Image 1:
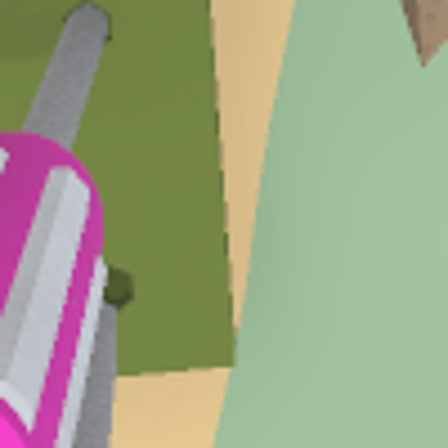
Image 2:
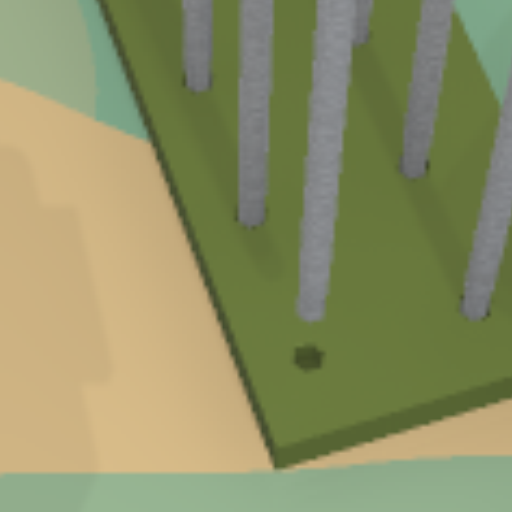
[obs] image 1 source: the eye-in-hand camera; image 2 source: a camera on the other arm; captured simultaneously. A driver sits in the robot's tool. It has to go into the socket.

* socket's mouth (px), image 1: (112, 290)
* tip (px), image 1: (98, 318)
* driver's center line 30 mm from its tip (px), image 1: (89, 413)
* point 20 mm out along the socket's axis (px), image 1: (102, 344)
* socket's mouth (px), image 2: (308, 356)
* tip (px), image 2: (311, 310)
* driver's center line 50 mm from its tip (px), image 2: (328, 101)
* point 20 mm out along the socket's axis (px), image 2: (314, 284)
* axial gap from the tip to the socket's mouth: 11.6 mm
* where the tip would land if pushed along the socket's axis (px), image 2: (307, 351)
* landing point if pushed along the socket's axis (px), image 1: (104, 288)

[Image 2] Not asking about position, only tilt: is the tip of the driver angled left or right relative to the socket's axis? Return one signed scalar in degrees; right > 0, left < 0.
0

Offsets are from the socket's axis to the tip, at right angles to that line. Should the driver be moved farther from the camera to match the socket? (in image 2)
No

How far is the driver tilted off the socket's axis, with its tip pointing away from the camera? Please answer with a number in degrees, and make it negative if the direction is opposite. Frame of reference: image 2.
1
